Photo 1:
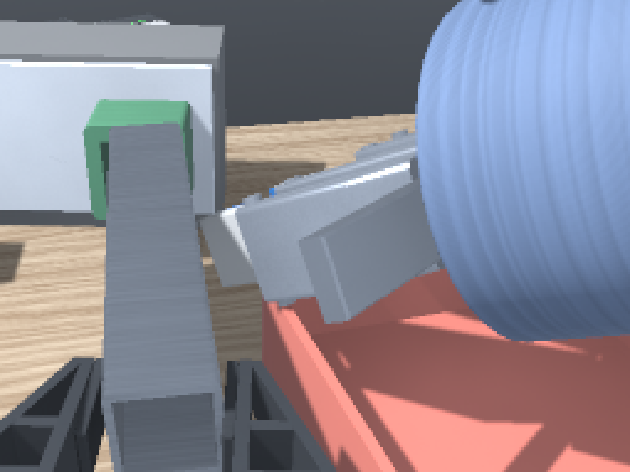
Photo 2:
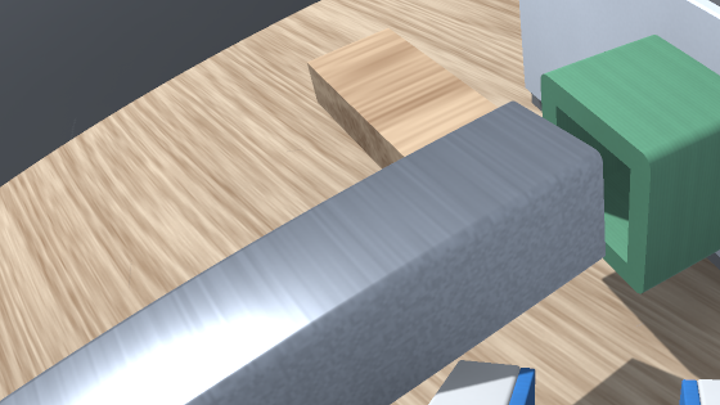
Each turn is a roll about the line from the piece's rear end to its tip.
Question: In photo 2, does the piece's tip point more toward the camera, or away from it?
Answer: away
